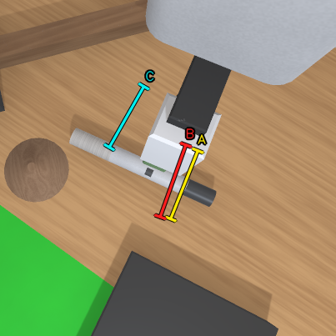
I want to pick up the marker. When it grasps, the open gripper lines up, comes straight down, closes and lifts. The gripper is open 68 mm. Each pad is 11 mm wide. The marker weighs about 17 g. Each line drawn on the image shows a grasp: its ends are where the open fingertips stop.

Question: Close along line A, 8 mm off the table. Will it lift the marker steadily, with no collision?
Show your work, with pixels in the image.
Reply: Open fingertips: [170, 218] and [197, 150]
Way in: clear.
The fingers overlap it by 8 mm from their tips.
Width at the pads: 15 mm
Once gripped, the pads press on it about 5° from head-on.
Weight: about 17 g
Center of mass: [141, 166], 42 mm horizontally from the middle of where it's gripped
The pads can hold that.
Answer: Yes.
